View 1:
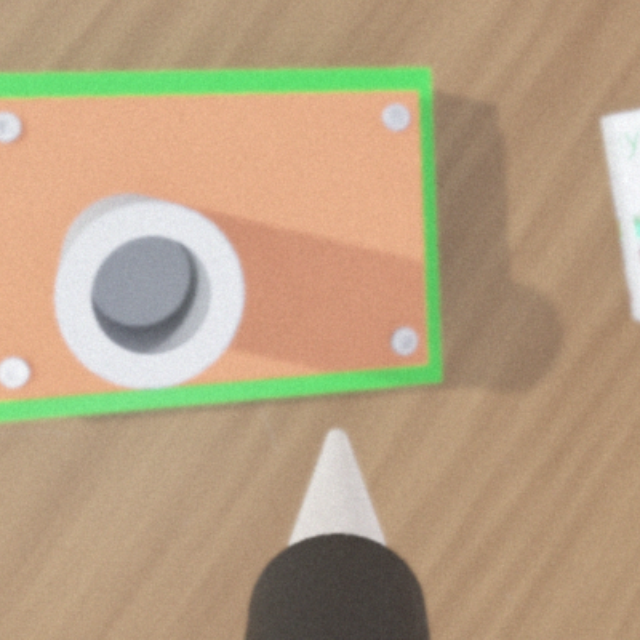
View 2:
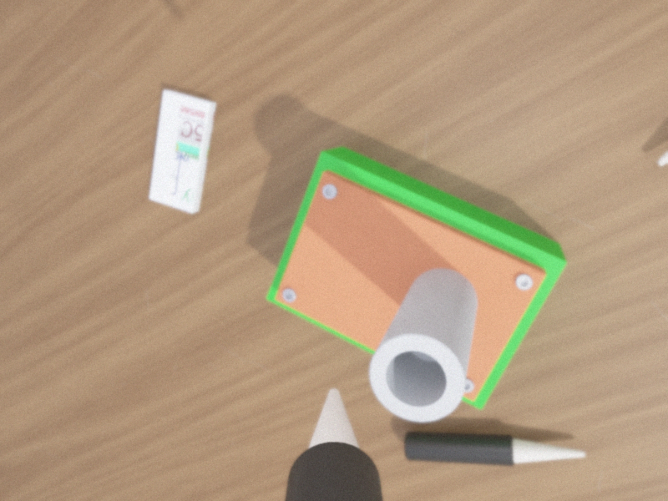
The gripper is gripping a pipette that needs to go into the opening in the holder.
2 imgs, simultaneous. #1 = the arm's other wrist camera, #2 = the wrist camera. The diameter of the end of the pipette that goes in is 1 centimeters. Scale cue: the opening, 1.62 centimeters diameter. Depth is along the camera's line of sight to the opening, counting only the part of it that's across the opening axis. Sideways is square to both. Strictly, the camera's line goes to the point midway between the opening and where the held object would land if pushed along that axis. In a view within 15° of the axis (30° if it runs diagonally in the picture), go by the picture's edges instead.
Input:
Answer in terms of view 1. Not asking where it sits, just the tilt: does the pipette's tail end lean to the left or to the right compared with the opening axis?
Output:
Left
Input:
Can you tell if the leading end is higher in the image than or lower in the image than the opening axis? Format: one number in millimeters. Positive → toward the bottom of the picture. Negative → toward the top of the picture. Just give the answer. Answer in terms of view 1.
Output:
+10.4
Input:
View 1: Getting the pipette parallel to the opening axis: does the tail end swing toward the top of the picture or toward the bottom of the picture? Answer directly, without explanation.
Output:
Up
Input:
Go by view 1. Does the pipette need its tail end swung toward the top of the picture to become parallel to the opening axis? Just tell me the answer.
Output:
Yes
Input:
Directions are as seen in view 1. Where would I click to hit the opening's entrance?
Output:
(151, 295)
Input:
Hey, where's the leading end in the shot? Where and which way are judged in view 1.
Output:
(337, 438)
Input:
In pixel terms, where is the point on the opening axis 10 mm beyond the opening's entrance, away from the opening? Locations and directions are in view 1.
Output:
(157, 304)
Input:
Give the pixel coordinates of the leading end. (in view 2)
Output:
(333, 393)
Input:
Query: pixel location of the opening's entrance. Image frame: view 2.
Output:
(415, 379)
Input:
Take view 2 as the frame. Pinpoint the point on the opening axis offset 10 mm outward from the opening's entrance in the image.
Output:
(409, 397)
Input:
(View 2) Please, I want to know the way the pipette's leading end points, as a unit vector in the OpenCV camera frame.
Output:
[0.00, -0.18, 0.98]
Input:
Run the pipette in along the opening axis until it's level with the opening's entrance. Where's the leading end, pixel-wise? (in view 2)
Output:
(379, 318)
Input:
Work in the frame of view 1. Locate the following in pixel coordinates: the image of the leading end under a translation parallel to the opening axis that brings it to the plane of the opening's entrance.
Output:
(266, 367)
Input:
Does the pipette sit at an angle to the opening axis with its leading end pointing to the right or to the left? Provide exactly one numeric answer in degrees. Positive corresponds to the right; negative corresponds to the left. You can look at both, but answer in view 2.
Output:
-14
